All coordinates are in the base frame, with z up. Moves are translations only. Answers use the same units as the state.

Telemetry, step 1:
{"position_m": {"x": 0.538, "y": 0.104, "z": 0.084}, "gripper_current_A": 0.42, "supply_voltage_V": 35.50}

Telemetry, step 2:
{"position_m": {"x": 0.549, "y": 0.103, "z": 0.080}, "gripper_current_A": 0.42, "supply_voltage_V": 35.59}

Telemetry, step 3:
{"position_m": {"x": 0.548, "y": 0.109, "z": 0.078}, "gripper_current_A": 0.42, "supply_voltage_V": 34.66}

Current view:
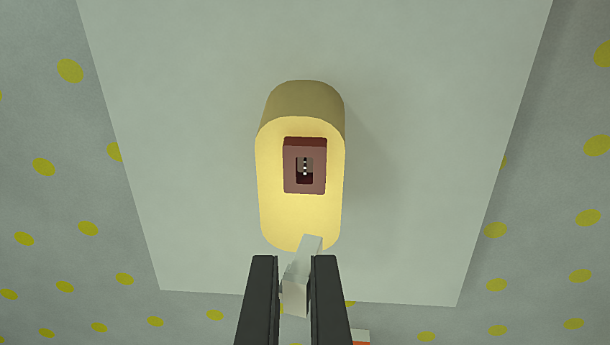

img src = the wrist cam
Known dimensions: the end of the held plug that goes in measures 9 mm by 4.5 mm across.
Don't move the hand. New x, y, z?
{"x": 0.548, "y": 0.109, "z": 0.078}

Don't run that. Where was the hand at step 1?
{"x": 0.538, "y": 0.104, "z": 0.084}
